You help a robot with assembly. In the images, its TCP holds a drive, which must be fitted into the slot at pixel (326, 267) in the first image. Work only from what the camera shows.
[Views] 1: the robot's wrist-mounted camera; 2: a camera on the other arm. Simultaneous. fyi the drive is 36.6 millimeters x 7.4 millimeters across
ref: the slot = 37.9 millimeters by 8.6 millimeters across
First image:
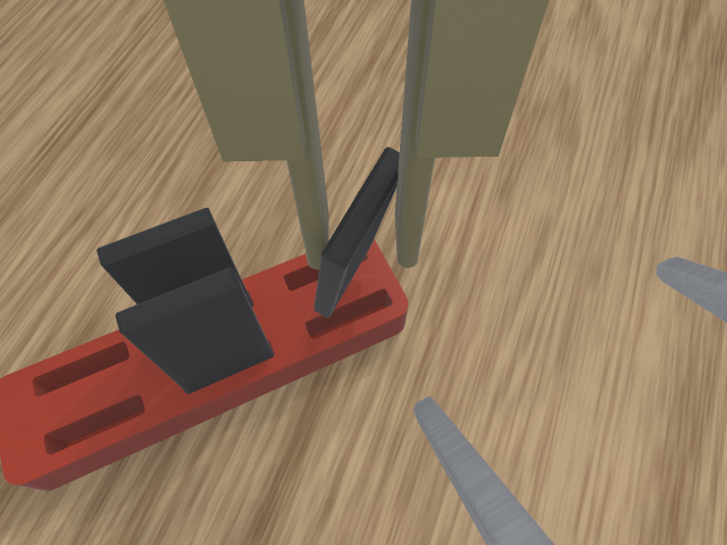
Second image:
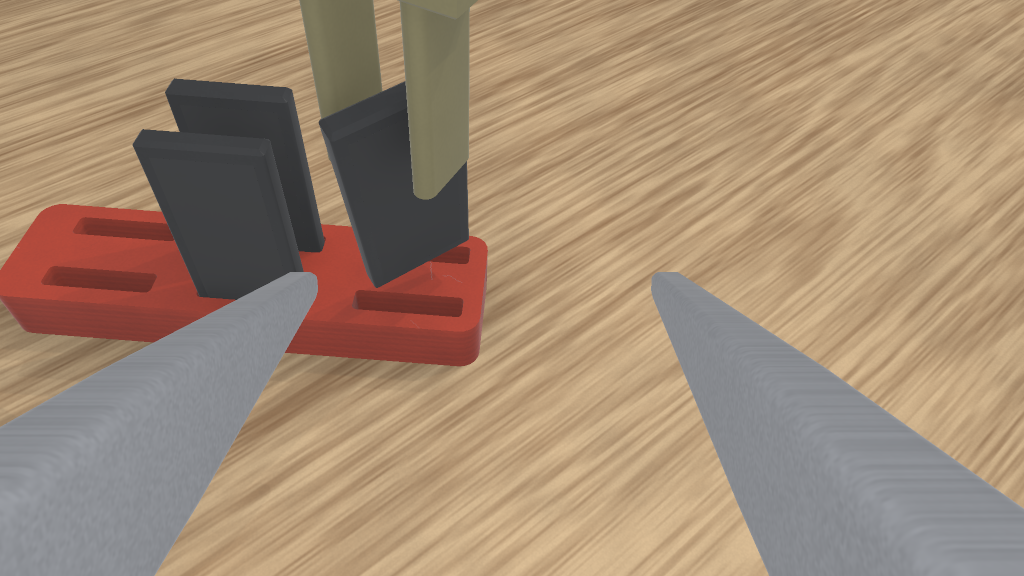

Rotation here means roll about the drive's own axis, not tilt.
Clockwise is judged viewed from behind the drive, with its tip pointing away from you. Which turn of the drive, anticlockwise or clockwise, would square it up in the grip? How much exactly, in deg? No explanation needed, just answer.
30 degrees anticlockwise

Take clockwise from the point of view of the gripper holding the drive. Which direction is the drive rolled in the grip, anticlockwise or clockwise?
clockwise
